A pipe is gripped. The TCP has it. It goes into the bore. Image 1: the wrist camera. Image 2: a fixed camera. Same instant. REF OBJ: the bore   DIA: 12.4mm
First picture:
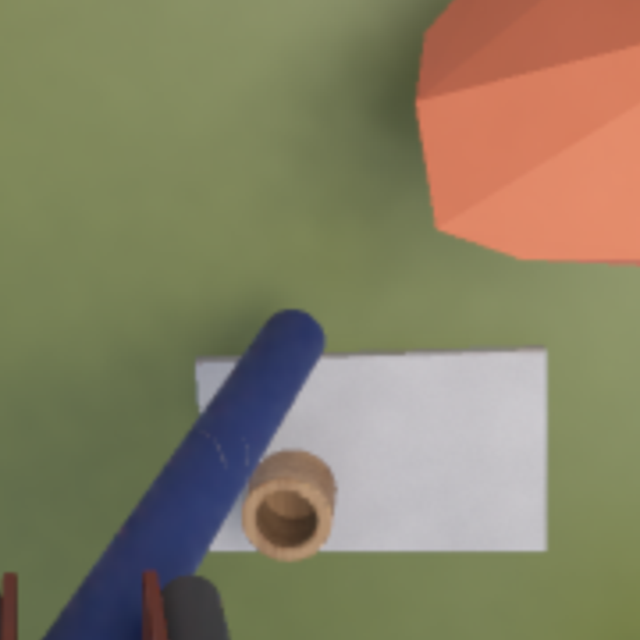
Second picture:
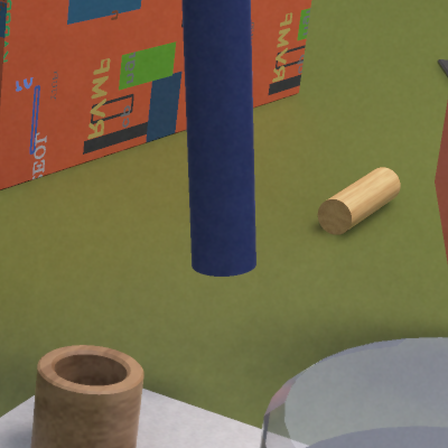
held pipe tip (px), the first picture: [293, 339]
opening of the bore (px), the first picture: [286, 520]
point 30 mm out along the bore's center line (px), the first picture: [271, 585]
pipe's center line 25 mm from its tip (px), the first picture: [261, 388]
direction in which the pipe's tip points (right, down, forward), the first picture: [0.35, -0.39, 0.85]
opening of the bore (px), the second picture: [91, 367]
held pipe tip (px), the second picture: [224, 264]
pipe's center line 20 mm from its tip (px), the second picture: [221, 163]
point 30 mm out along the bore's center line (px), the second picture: [106, 202]
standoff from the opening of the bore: 7.5 mm
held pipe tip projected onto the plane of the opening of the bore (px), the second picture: [219, 301]
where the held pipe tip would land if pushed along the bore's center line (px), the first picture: [296, 328]
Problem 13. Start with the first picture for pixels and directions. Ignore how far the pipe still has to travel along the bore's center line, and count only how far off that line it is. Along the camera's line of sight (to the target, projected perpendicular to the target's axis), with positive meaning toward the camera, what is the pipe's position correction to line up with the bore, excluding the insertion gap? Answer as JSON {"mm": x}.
{"mm": -39.8}
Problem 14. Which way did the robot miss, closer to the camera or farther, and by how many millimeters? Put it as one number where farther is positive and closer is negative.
-39.8 mm
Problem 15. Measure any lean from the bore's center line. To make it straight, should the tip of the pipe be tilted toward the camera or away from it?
The tip should be tilted 5° away from the camera.
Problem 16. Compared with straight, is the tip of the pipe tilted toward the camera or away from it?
The tip is tilted 5° toward the camera.
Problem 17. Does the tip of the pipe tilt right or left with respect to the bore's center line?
right
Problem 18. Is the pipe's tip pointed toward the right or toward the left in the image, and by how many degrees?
Toward the right, 7°
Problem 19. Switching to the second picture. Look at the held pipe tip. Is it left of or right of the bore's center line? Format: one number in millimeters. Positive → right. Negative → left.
21.6
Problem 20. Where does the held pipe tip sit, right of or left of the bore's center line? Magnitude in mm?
21.6 mm right
